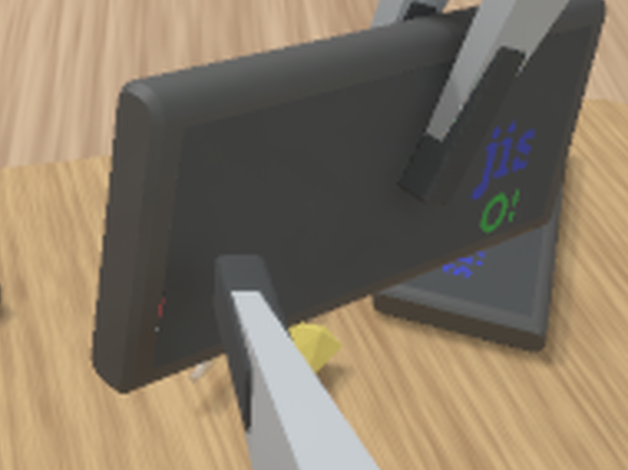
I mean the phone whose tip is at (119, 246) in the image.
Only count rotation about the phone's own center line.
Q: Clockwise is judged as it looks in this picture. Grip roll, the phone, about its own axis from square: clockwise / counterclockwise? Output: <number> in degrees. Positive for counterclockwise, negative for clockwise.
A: +5
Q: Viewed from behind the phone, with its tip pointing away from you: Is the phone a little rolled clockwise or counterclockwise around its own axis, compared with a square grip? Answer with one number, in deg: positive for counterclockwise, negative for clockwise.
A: -5
